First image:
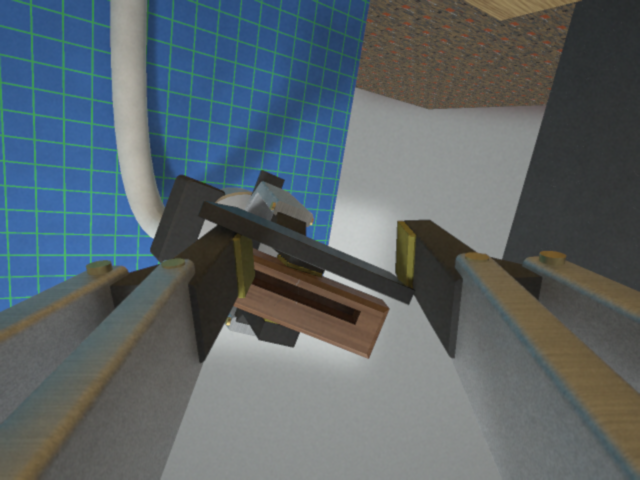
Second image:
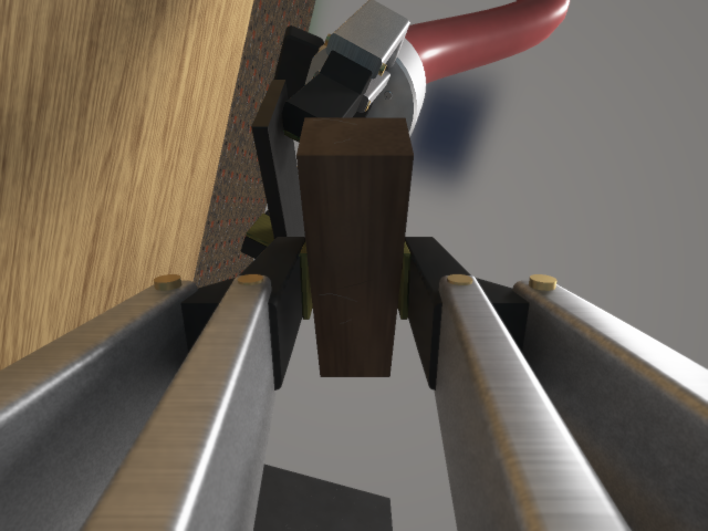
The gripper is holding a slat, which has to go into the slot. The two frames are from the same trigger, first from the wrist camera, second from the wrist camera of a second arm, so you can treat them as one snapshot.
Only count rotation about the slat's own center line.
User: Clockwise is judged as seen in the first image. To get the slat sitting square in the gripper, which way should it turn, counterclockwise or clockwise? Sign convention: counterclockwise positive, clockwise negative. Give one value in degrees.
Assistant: 24.3
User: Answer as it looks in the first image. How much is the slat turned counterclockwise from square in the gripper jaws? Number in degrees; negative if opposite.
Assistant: -24.3
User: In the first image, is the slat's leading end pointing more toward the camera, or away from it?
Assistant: away
